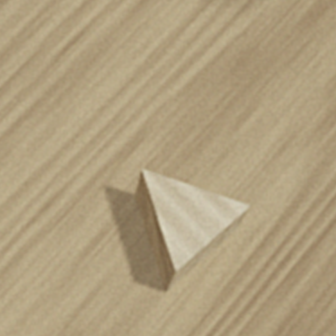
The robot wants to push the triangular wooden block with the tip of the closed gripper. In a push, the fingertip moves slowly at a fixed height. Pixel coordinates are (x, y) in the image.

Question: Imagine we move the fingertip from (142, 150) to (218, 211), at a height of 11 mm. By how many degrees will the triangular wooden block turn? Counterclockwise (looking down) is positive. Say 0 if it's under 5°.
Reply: -13
